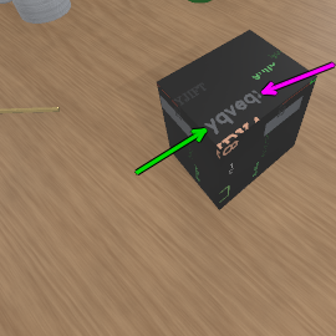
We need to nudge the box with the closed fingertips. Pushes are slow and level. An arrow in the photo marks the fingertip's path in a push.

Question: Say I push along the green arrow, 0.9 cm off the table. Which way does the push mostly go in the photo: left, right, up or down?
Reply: right

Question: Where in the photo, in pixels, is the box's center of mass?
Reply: (234, 118)

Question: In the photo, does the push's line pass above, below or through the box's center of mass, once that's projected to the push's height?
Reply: Above it

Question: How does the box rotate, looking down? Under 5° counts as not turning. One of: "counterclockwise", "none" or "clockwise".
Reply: clockwise
